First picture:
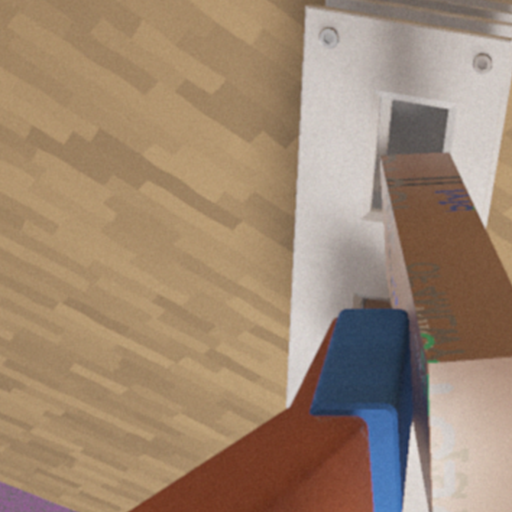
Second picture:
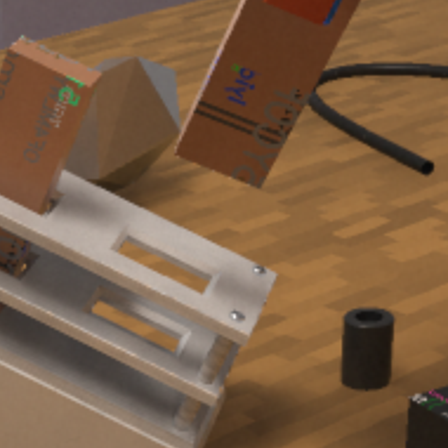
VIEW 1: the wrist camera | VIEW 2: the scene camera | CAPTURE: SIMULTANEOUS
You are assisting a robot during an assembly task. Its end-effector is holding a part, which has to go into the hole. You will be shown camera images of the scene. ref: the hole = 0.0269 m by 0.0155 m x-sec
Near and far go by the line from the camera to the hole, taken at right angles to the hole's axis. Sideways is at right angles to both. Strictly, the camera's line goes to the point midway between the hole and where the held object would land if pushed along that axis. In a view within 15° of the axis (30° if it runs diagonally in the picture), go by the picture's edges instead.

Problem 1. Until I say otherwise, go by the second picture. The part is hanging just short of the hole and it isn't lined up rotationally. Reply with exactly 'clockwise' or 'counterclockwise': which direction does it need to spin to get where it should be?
clockwise
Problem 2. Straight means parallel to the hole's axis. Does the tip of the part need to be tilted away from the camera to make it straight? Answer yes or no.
no
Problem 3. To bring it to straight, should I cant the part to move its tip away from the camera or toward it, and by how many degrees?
Tip toward the camera, 13°
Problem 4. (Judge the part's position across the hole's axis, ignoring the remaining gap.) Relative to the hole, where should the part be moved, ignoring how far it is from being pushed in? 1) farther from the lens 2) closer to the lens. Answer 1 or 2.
1
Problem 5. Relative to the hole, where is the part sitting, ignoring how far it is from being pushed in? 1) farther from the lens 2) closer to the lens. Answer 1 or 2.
2
